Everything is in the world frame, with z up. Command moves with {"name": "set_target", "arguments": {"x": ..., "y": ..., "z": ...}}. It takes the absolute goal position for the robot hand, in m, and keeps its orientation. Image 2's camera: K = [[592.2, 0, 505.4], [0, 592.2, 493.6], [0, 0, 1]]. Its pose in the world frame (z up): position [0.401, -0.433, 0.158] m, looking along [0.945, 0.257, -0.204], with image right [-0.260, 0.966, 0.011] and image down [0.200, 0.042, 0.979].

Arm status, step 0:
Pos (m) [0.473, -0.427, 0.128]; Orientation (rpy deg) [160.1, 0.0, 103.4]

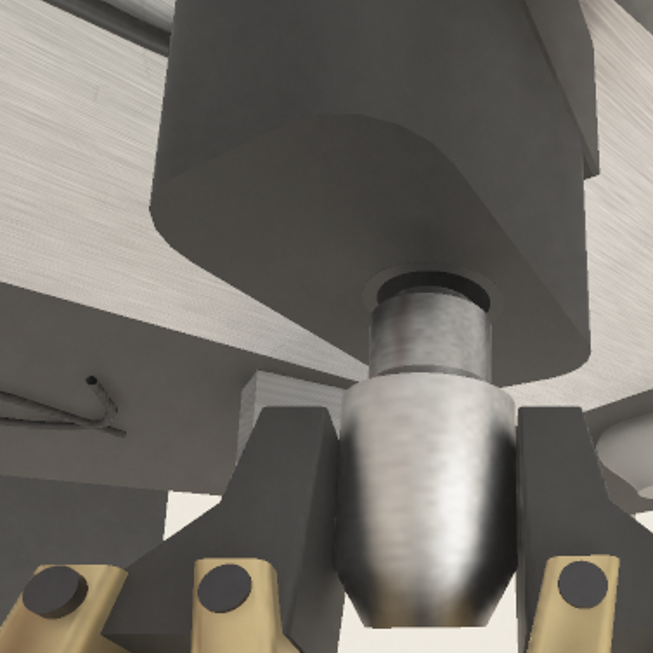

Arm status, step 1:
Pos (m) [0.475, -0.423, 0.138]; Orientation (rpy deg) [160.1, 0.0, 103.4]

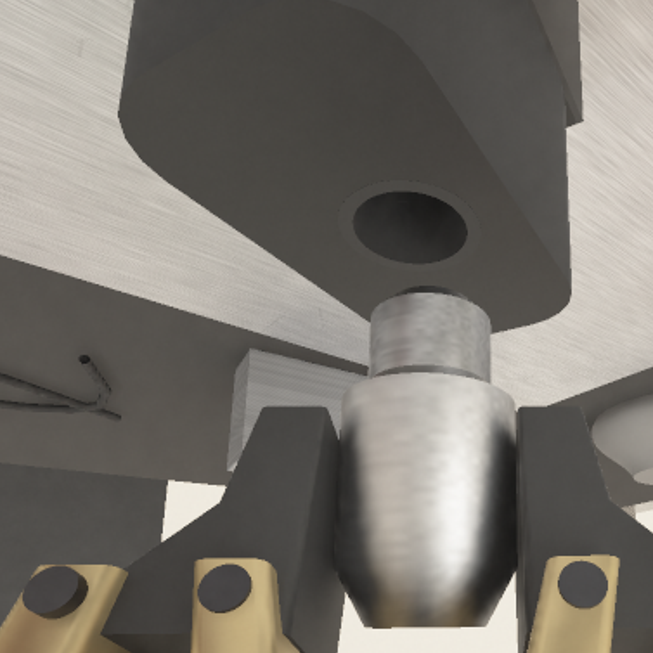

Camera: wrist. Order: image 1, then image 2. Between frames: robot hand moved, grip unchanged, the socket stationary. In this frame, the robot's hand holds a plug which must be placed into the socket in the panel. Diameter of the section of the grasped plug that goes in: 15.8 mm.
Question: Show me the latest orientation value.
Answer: [160.1, 0.0, 103.4]

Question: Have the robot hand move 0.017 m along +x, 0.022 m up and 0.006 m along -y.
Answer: {"name": "set_target", "arguments": {"x": 0.492, "y": -0.429, "z": 0.160}}
